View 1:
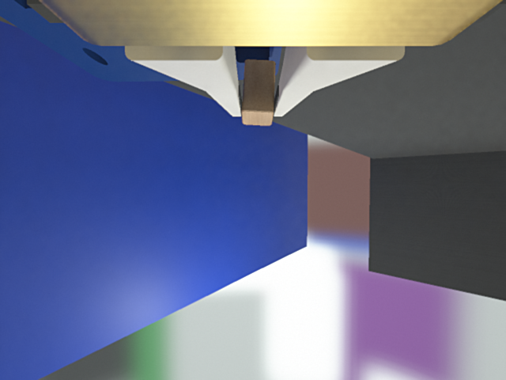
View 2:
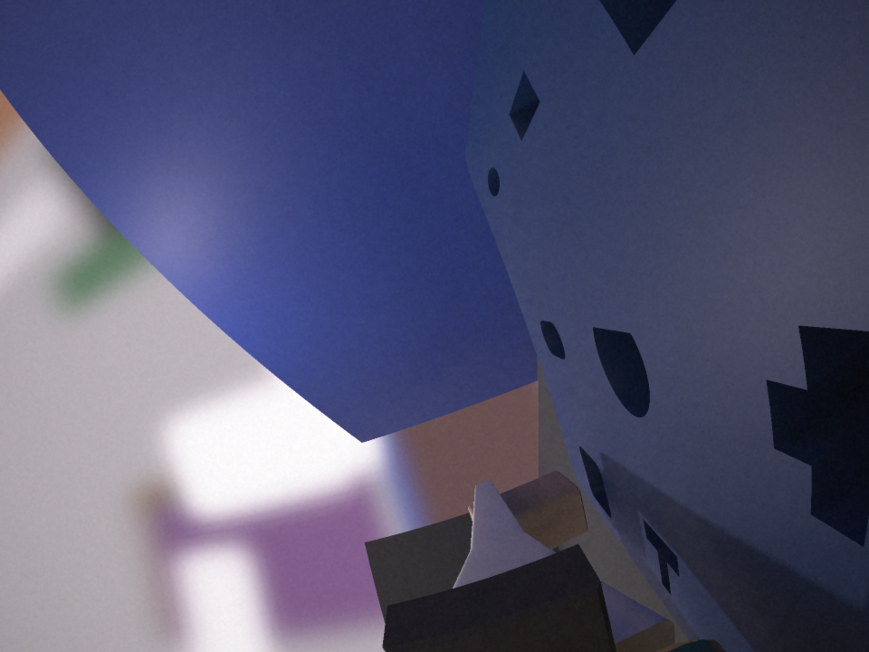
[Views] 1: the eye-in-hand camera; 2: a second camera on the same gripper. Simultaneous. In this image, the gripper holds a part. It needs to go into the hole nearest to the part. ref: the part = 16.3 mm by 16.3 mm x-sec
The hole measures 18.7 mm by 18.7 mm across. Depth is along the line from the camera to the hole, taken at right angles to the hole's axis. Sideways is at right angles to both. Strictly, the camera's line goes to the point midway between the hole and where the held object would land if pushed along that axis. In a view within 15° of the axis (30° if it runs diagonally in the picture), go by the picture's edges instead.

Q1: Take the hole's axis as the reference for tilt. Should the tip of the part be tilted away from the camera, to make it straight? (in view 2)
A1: No

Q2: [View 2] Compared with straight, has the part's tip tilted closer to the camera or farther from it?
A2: Farther from the camera.

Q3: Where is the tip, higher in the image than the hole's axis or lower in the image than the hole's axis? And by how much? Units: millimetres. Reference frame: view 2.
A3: Lower, 3 mm

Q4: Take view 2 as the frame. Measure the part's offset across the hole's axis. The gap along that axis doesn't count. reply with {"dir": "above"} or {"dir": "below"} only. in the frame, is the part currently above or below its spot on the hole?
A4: {"dir": "below"}

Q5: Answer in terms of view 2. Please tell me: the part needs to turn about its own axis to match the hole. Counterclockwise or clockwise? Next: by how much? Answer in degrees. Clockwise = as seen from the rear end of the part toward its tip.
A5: Counterclockwise, 2°

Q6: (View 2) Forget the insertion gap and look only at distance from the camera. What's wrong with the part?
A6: Too far from the camera.

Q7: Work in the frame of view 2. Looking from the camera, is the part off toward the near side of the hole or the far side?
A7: Far side
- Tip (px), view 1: (259, 69)
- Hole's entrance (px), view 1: (252, 53)
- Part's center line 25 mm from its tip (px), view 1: (257, 112)
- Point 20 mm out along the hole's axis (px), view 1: (252, 91)
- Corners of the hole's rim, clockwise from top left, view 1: (233, 43), (270, 43), (269, 62), (236, 63)
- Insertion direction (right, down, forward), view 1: [0.00, -1.00, -0.03]
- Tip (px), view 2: (572, 500)
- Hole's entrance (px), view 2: (595, 481)
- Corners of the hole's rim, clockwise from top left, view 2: (577, 443), (598, 466), (613, 522), (592, 494)
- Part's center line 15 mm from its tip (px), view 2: (525, 521)
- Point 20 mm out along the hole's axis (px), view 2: (530, 507)
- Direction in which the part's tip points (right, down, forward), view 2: [0.94, -0.30, 0.14]
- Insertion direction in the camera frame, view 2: [0.94, -0.35, -0.04]
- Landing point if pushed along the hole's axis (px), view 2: (596, 490)
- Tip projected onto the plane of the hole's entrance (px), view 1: (259, 55)
